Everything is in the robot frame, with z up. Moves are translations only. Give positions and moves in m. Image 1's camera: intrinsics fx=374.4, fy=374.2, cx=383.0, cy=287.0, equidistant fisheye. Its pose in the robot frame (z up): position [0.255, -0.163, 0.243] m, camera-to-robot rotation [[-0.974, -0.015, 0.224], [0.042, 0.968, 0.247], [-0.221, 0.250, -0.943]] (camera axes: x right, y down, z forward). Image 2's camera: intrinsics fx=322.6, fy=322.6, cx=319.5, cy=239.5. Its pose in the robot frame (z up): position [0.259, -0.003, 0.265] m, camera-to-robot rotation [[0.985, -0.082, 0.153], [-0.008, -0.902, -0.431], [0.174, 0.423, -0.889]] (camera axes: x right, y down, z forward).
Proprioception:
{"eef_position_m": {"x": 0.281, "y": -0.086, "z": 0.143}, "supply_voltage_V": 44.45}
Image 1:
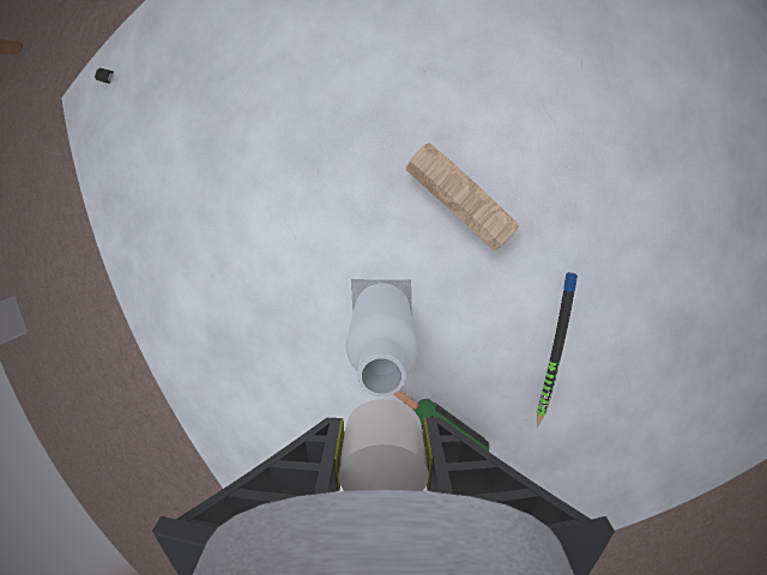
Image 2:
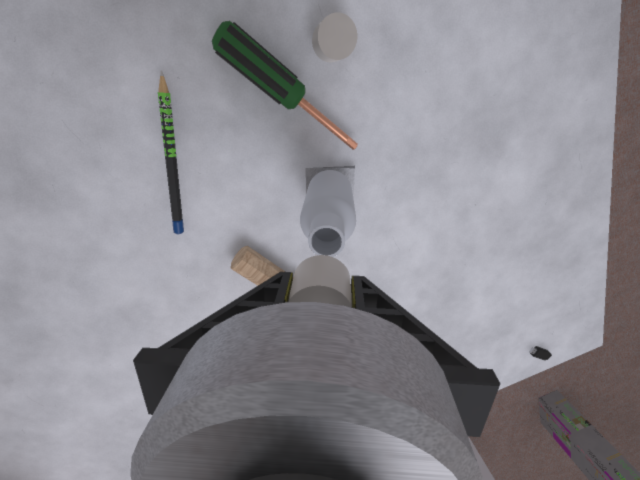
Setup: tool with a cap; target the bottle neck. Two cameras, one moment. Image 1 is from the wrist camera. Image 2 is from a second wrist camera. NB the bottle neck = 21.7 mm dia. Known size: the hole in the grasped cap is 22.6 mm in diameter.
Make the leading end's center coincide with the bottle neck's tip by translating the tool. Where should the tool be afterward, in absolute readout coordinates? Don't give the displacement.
{"x": 0.291, "y": -0.086, "z": 0.104}
